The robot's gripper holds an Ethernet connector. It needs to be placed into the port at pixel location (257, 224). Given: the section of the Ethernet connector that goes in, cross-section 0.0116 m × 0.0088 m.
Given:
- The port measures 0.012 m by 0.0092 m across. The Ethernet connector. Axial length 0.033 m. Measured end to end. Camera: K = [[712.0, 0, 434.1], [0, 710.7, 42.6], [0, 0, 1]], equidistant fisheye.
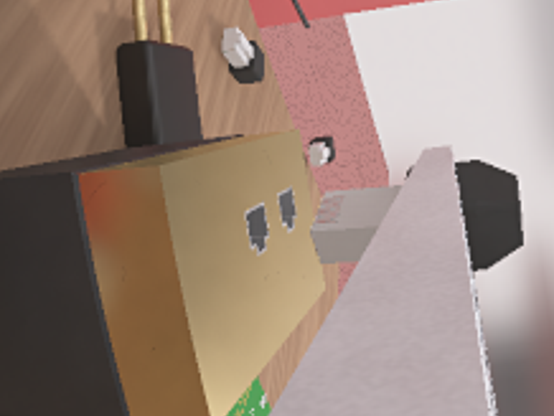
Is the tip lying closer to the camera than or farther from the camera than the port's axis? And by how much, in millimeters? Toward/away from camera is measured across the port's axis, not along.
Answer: closer, 33.3 mm
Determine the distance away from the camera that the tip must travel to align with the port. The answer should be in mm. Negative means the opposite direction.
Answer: 33.3
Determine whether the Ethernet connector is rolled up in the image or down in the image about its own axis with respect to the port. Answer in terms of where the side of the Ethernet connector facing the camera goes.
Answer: down
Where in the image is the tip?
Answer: (321,226)
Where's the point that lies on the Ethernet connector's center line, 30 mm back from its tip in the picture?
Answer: (503,211)
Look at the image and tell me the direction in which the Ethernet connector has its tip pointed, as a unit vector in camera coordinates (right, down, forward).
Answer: [-0.98, 0.12, 0.13]
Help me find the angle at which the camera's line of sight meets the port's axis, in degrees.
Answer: 70°
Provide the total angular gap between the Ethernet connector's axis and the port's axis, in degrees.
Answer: 4°
